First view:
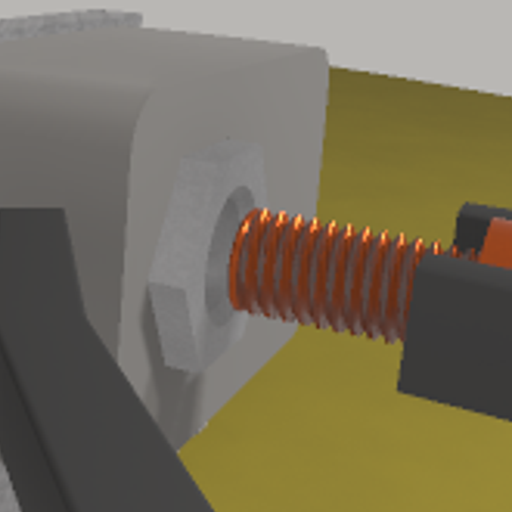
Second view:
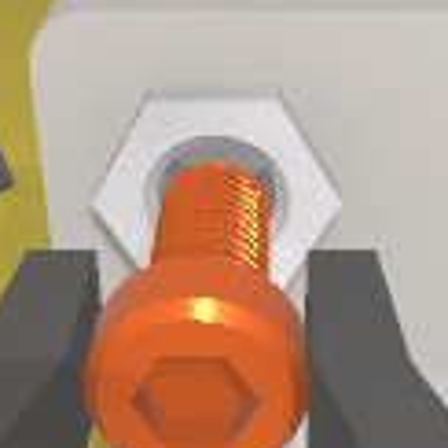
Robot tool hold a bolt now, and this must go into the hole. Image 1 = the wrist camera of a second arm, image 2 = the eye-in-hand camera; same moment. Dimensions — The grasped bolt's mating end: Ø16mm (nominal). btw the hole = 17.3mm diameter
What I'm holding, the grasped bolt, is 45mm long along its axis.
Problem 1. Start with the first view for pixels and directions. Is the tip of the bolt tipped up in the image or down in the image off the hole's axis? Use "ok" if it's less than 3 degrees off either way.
ok

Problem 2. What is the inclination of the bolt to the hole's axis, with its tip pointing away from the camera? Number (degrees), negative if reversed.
0.0

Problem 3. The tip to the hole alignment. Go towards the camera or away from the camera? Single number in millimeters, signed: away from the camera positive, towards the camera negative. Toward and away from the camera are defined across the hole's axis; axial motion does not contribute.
0.0
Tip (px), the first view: [245, 259]
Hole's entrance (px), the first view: [232, 256]
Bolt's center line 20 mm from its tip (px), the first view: [376, 285]
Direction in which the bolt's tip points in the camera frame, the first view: [-0.87, -0.19, 0.46]
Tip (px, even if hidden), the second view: [216, 210]
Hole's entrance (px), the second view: [216, 203]
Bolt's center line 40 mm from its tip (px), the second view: [198, 373]
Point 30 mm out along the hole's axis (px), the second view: [204, 316]
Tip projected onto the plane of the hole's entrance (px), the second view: [216, 203]
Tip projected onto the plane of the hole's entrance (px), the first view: [232, 256]
